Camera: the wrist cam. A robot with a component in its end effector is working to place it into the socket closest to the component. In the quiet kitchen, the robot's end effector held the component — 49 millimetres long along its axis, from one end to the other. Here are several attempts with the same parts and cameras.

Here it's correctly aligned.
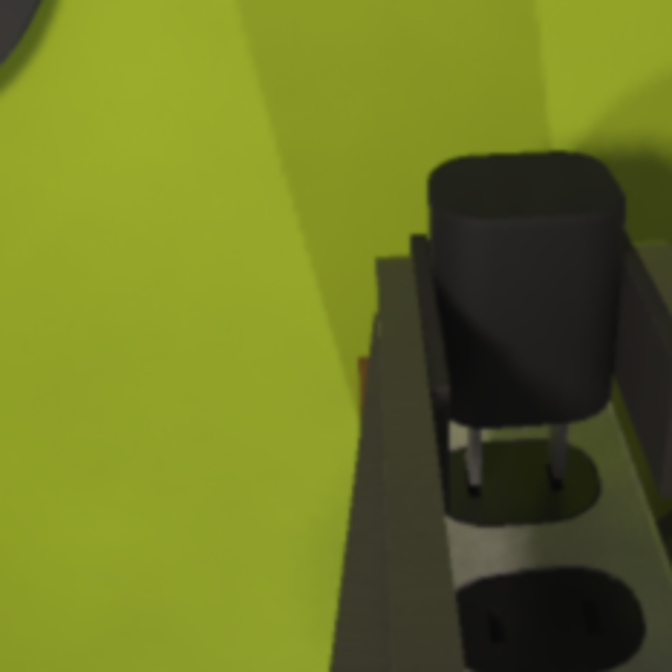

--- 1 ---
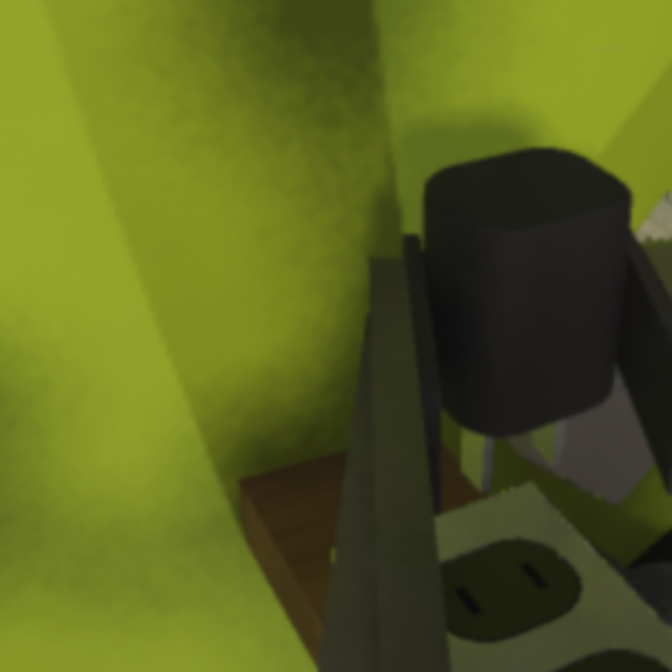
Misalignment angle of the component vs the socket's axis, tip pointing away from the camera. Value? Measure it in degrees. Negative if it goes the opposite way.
0
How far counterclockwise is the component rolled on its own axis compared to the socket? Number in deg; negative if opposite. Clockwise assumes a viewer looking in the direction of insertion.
0
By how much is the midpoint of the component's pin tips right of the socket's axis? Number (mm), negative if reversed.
0.0
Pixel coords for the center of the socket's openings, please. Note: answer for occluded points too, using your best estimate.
(501, 588)
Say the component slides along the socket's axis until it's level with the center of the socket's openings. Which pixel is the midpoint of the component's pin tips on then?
(501, 588)
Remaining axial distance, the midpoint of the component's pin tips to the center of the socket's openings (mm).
27.9 mm

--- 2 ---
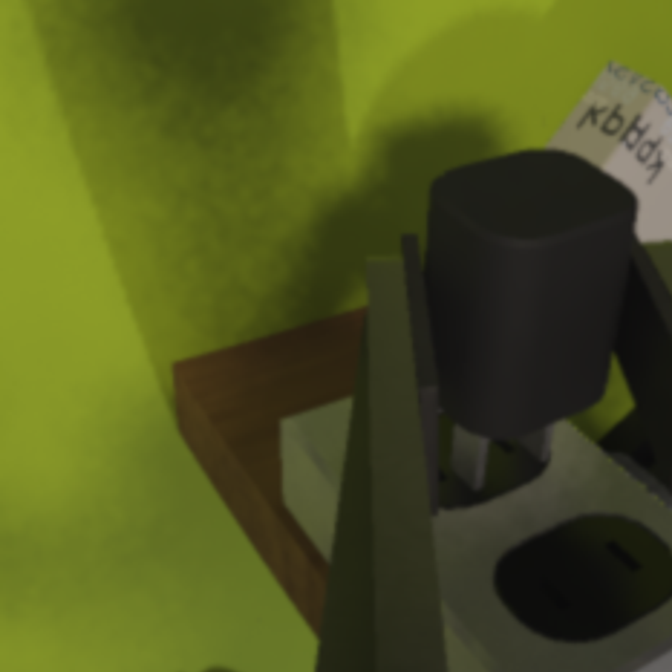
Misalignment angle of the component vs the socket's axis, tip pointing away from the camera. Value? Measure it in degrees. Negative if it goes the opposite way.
0
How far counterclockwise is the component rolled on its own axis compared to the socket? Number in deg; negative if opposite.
0
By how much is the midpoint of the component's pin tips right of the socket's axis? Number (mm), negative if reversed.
5.4
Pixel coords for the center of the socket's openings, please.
(466, 454)
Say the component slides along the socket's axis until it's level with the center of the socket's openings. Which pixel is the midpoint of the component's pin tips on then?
(499, 466)
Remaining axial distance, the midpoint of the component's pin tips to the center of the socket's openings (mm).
0.3 mm

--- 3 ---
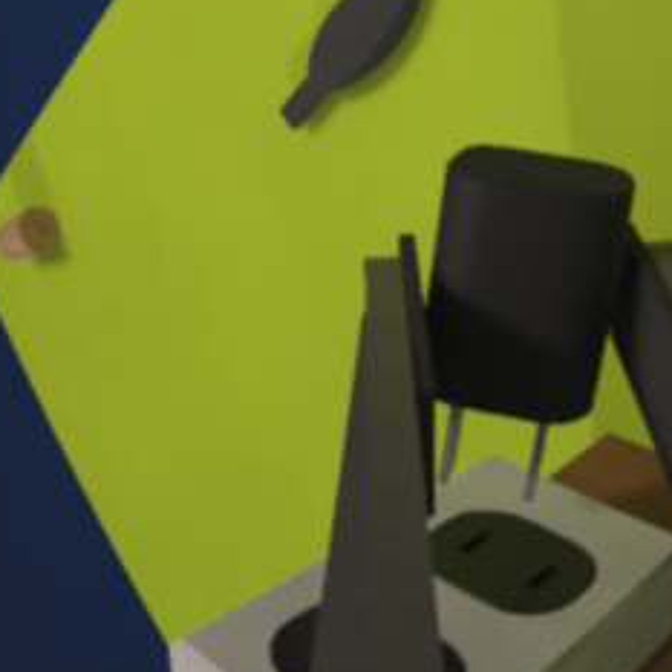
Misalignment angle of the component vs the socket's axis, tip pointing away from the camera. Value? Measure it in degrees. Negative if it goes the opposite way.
-7
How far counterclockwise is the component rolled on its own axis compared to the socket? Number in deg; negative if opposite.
28
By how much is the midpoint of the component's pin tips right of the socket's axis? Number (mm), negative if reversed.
-4.4
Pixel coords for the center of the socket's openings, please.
(509, 559)
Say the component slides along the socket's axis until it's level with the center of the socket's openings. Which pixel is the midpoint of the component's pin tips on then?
(481, 544)
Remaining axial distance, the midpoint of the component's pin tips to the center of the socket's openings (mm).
11.9 mm

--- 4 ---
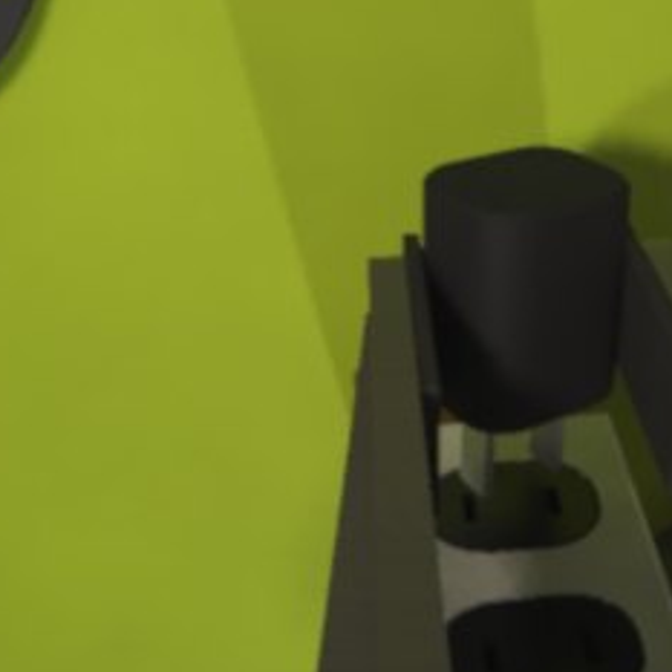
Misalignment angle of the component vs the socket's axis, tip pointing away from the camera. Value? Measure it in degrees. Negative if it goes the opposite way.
-3
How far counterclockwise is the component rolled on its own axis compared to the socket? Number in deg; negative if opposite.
27
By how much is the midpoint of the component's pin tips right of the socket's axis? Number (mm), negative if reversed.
-0.3
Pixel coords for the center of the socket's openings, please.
(511, 503)
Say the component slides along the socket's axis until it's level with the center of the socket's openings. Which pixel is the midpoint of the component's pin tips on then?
(510, 490)
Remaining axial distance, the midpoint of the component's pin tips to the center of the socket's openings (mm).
3.0 mm

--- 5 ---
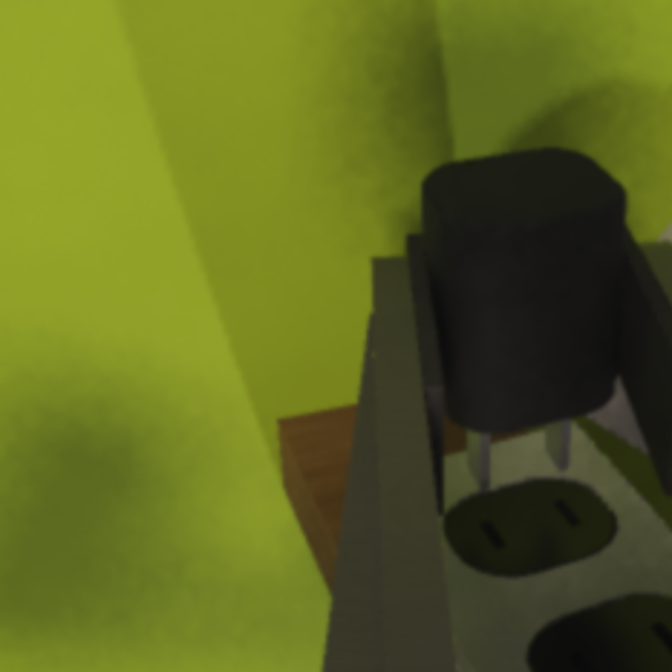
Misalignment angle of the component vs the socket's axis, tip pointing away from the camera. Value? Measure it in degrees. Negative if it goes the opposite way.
0
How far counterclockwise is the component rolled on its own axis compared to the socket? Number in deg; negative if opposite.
-5
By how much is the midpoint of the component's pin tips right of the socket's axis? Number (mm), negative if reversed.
-2.4
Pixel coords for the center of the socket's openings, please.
(530, 523)
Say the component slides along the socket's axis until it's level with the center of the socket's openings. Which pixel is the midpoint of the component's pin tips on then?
(515, 508)
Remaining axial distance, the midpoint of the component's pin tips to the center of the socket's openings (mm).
8.0 mm

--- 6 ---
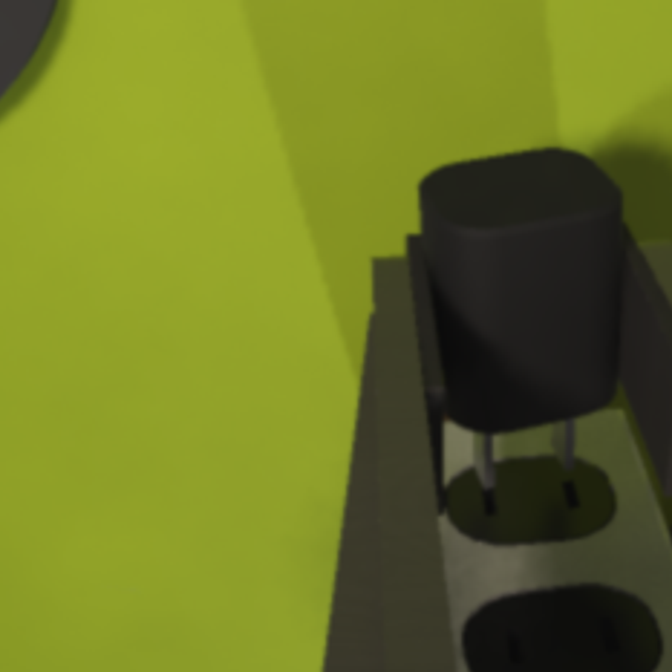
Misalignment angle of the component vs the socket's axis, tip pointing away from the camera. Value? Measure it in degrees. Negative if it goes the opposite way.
1
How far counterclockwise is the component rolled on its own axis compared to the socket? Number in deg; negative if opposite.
10
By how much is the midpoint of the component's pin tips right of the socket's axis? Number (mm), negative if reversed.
-1.3
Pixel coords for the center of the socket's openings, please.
(530, 498)
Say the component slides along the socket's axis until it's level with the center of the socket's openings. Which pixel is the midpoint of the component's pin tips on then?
(522, 492)
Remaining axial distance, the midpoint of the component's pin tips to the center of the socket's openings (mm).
5.0 mm

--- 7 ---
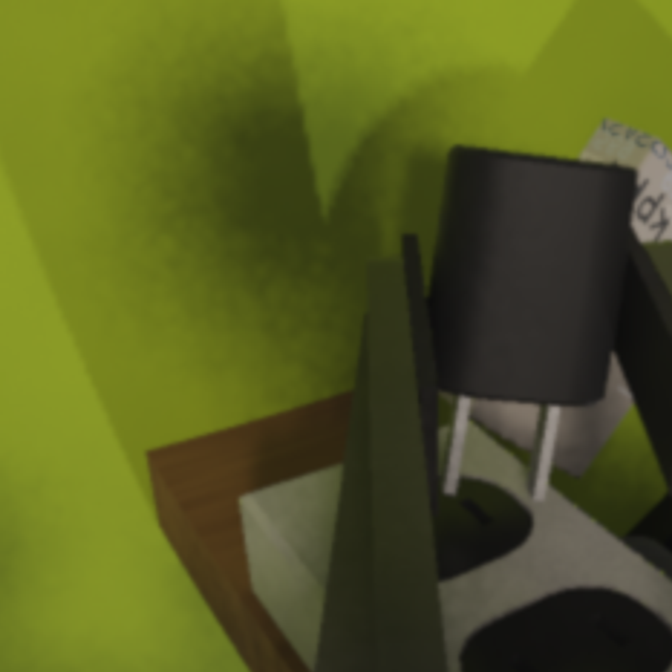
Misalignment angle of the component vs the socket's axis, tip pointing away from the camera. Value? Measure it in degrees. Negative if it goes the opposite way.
-19
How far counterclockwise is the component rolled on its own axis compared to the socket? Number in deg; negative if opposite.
-27
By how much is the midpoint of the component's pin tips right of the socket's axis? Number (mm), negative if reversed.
7.5
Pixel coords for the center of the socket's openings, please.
(438, 526)
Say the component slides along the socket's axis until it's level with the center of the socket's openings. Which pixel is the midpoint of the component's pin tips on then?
(491, 507)
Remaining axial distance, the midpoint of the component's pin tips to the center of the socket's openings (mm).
2.9 mm
